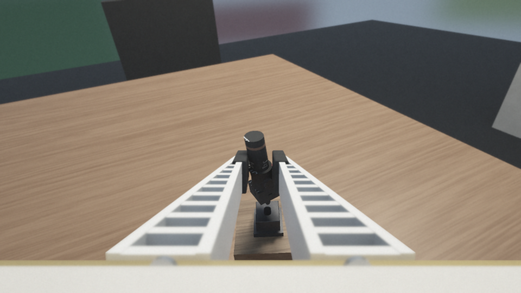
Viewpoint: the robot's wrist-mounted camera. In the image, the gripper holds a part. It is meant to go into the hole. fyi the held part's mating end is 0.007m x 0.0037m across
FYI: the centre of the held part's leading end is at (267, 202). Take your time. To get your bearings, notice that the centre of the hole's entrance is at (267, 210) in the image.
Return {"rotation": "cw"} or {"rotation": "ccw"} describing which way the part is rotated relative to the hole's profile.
{"rotation": "ccw"}
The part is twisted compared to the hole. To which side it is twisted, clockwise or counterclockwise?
Counterclockwise
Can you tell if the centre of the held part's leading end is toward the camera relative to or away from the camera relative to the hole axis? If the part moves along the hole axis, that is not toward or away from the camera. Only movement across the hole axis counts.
away
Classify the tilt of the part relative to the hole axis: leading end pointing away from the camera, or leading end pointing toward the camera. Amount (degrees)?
toward, 0.4°
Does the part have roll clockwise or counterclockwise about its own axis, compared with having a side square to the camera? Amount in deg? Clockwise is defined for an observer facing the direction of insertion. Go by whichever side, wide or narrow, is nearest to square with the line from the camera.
Hard to tell from this view: probably between 4.0° counterclockwise and 36.0° counterclockwise. I'd look again from closer, or from another side.
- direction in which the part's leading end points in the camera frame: [0.16, 0.83, 0.53]
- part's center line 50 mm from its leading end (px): (254, 141)
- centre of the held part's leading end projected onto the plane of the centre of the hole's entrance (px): (267, 208)
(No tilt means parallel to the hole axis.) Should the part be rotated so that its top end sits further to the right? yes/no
yes
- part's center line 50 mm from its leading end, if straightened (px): (262, 140)
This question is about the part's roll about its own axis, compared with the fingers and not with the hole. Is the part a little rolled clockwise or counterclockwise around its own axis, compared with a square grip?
counterclockwise
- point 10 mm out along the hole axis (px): (266, 200)
